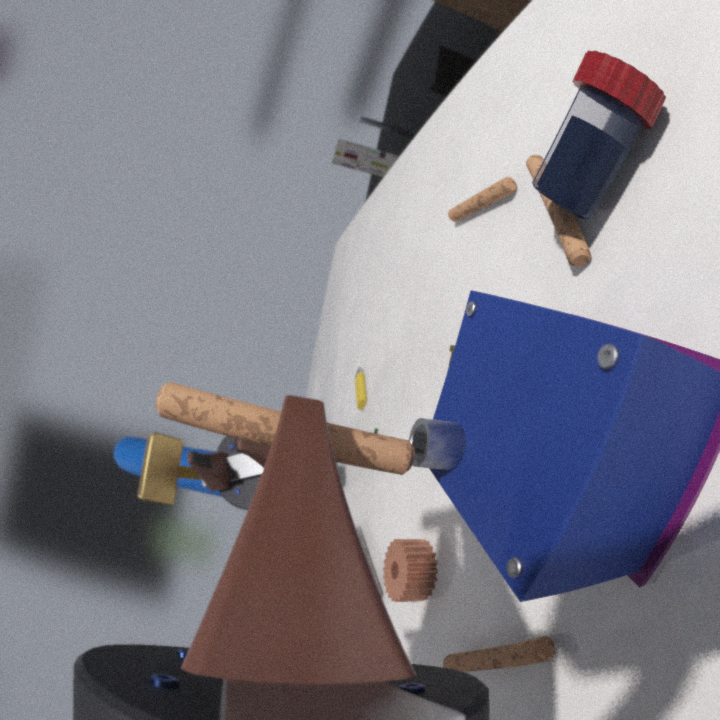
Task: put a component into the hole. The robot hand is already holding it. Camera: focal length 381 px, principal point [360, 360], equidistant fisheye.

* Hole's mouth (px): [418, 442]
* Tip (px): [410, 458]
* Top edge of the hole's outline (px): [420, 424]
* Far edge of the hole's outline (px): [410, 441]
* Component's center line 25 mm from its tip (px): [318, 439]
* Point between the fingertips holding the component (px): [297, 416]
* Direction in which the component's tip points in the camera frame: [0.96, 0.24, 0.14]
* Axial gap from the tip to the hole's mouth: 2 mm
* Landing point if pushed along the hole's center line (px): [417, 459]
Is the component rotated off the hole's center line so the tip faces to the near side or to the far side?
Near side
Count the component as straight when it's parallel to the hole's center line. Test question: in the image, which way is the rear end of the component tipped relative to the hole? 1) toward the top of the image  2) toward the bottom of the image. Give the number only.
1
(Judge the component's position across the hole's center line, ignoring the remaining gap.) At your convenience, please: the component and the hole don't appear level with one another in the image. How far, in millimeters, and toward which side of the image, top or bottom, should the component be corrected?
Toward the top, 5 mm
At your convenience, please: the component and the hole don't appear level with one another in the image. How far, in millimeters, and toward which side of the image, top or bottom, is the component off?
Toward the bottom, 5 mm
